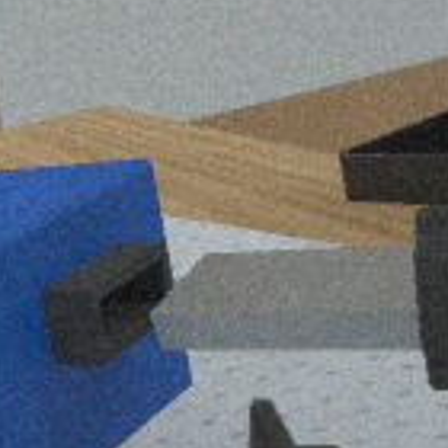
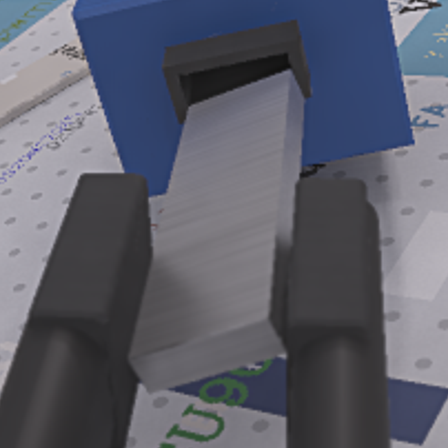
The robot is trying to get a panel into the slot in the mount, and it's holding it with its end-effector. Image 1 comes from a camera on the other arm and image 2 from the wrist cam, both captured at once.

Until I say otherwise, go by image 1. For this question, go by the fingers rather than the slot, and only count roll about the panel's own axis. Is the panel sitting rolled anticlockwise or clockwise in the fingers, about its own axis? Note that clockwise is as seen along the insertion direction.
anticlockwise
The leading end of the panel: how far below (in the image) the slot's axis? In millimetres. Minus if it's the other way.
0
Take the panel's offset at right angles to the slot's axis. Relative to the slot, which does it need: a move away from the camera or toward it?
toward
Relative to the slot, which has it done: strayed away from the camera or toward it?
away
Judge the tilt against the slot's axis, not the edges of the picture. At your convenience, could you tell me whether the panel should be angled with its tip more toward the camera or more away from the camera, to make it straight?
Toward
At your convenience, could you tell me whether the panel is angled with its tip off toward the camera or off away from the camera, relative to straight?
Away
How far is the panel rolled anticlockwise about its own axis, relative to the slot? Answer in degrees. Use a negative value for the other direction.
10.3
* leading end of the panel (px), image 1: [183, 300]
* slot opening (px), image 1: [135, 301]
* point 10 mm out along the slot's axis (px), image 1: [196, 300]
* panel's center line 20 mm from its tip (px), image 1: [308, 297]
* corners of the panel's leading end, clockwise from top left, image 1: [205, 253], [216, 288], [160, 350], [148, 313]
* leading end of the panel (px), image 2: [246, 102]
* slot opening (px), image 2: [237, 82]
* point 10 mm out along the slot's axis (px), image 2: [235, 109]
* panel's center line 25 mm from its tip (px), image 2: [234, 179]
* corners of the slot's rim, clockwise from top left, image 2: [178, 76], [287, 53], [295, 88], [188, 110]
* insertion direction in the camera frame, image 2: [-0.07, -0.53, 0.85]
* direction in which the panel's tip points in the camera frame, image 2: [-0.01, -0.52, 0.86]
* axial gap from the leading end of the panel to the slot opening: 7 mm
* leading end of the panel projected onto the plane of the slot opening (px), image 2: [247, 83]
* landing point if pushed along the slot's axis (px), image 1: [141, 301]
